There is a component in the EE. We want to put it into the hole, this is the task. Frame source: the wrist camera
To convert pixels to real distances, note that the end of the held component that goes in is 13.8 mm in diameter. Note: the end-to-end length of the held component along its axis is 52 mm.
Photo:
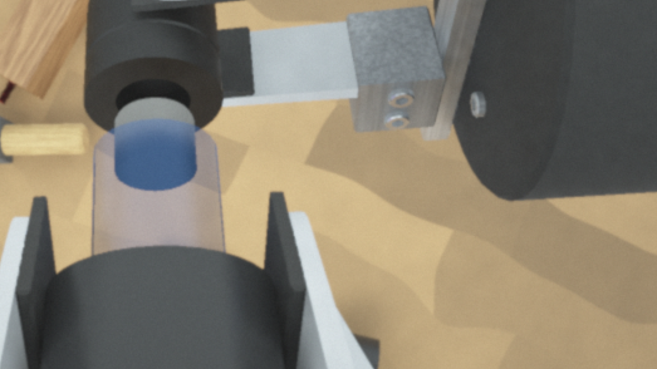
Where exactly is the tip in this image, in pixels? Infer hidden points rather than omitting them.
[154, 120]
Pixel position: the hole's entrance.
[153, 102]
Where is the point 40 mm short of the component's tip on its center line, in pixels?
[161, 345]
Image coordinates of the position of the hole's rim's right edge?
[190, 101]
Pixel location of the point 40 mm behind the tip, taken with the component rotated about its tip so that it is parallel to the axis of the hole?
[158, 345]
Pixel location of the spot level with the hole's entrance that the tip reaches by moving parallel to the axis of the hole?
[153, 77]
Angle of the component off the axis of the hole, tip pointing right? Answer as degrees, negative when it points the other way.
0
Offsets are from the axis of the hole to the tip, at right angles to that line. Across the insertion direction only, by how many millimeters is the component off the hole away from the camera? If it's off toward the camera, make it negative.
-7.5 mm
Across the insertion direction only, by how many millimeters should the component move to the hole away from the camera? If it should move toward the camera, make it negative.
+7.5 mm
